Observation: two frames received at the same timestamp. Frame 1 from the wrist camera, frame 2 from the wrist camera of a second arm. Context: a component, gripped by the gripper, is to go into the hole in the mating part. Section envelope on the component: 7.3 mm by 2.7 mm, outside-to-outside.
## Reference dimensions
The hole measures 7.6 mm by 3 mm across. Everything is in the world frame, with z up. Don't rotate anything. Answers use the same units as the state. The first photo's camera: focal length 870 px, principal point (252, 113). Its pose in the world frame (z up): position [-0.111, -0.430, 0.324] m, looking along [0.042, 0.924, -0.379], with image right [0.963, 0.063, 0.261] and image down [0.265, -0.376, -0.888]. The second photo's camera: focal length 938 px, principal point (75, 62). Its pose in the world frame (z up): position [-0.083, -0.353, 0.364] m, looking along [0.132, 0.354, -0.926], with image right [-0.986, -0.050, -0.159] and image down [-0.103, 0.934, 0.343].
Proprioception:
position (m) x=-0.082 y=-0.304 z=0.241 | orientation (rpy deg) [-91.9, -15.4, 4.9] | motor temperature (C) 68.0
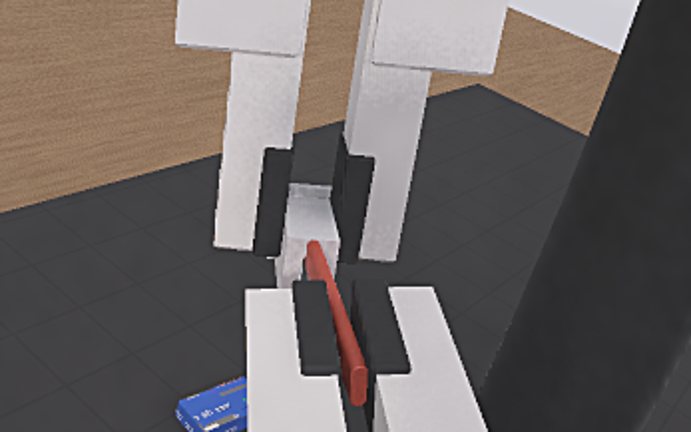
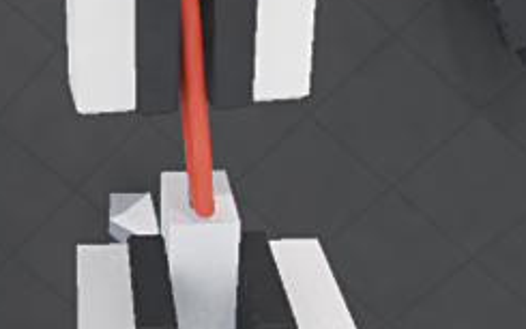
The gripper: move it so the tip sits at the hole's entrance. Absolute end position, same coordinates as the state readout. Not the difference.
x=-0.081 y=-0.303 z=0.237
